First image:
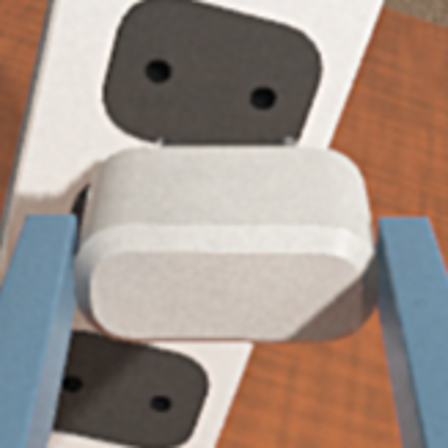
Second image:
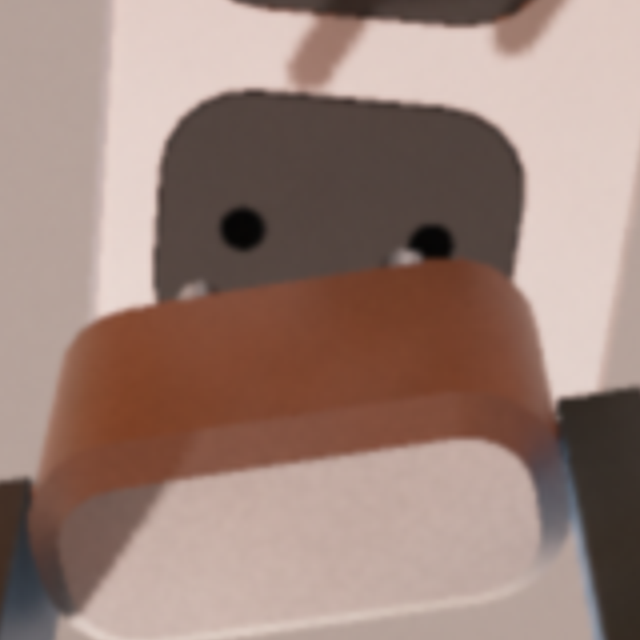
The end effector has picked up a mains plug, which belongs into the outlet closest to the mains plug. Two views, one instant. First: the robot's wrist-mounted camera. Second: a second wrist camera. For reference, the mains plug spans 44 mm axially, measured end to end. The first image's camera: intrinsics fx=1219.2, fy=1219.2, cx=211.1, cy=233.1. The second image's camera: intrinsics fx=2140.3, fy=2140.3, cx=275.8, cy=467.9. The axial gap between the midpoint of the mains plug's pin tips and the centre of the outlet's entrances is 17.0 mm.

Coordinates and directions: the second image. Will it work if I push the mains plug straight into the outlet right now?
Not yet. Tilt the mains plug's tail end 3 deg toward the camera, pivoting on its tip. Twist it 15 deg clockwise, as seen from its tail end. Move the mains plug 3.5 mm right and 2.2 mm away from the camera. Then slide it straight in.
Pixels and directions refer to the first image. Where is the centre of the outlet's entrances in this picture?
[211, 84]
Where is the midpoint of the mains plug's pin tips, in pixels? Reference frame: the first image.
[227, 147]
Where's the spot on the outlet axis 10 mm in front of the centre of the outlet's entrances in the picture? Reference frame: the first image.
[209, 111]
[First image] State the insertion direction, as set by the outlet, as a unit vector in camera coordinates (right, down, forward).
[0.03, -0.55, 0.83]
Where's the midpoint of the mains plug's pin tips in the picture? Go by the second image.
[301, 285]
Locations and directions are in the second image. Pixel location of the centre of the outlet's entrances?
[337, 237]
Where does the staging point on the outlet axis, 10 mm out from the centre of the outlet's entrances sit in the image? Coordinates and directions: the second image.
[338, 277]
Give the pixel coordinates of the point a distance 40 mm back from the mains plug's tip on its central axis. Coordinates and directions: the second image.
[298, 516]
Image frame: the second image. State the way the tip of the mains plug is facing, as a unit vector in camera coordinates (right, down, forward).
[0.02, -0.52, 0.86]
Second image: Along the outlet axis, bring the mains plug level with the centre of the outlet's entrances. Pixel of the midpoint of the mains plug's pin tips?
[301, 217]
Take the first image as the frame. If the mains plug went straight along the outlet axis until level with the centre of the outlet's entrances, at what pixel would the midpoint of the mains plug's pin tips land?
[229, 99]
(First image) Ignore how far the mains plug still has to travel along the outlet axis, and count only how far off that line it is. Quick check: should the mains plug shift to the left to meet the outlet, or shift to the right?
It should shift to the left.
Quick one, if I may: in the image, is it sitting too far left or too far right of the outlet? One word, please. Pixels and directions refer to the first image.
right
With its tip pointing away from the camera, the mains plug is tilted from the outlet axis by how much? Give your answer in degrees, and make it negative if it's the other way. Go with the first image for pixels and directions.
3
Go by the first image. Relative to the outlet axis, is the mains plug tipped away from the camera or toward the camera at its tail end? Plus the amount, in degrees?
toward, 3 deg
